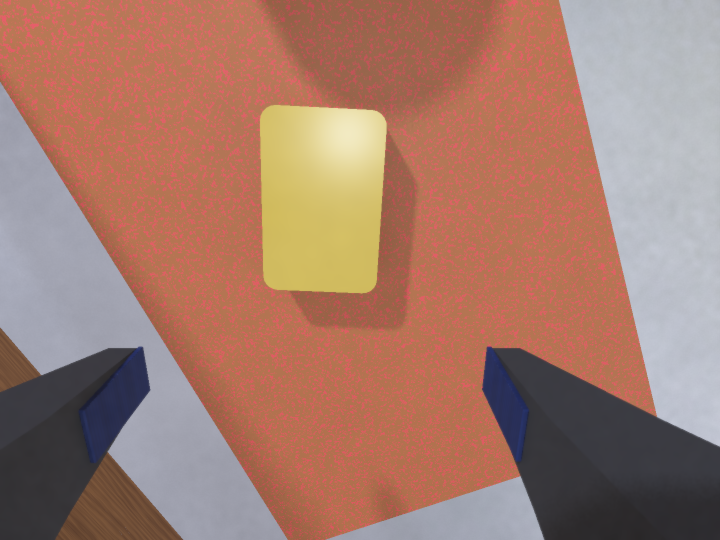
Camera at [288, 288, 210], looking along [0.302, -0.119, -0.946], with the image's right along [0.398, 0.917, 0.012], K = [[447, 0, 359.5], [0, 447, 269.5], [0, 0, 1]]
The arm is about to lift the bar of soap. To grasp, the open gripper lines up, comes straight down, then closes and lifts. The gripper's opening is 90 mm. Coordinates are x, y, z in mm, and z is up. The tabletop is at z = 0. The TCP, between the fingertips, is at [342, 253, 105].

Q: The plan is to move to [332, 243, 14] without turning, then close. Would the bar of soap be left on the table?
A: No

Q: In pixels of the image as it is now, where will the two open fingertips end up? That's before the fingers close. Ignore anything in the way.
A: [203, 251] and [401, 252]
